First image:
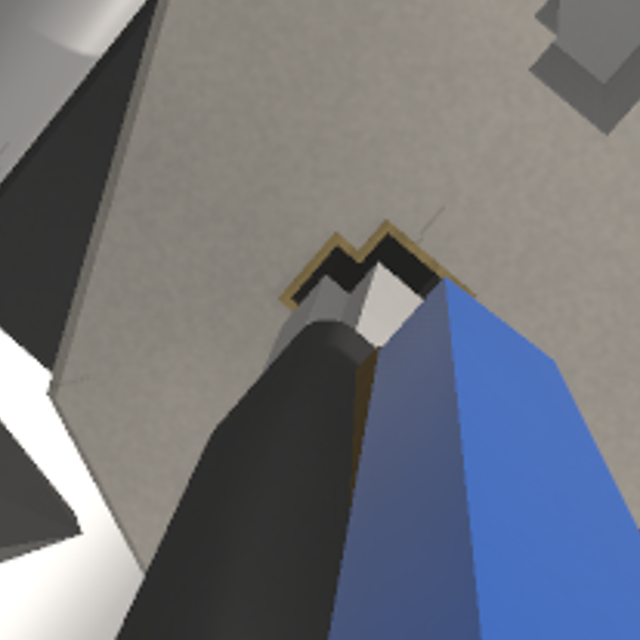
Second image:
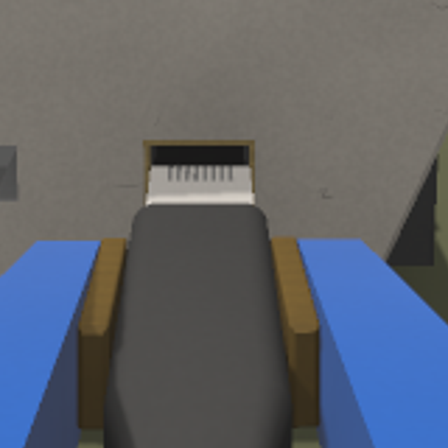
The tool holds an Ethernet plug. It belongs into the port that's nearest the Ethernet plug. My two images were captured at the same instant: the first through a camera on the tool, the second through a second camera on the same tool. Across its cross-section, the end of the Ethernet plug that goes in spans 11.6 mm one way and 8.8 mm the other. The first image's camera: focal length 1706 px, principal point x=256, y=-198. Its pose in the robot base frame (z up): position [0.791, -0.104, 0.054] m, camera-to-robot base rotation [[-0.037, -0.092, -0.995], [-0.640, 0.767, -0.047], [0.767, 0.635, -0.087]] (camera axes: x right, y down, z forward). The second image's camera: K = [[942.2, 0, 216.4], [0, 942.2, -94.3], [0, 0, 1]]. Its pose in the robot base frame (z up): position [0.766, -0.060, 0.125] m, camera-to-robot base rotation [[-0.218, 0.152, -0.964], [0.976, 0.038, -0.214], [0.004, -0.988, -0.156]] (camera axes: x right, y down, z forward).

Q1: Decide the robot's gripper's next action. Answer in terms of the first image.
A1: It's lined up and straight, so push it straight in.
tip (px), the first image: x=363, y=348
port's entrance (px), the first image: x=373, y=322
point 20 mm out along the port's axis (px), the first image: x=336, y=444
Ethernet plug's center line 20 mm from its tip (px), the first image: x=323, y=479
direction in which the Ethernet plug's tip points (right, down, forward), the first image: [0.18, -0.09, 0.98]
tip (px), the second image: x=200, y=191
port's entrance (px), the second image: x=199, y=173
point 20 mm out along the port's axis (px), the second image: x=198, y=258
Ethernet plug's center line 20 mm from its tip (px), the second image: x=199, y=284
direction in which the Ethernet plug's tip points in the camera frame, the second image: [-0.01, -0.16, 0.99]
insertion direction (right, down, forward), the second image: [-0.02, -0.16, 0.99]
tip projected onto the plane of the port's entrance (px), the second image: x=200, y=174
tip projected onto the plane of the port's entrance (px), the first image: x=371, y=322
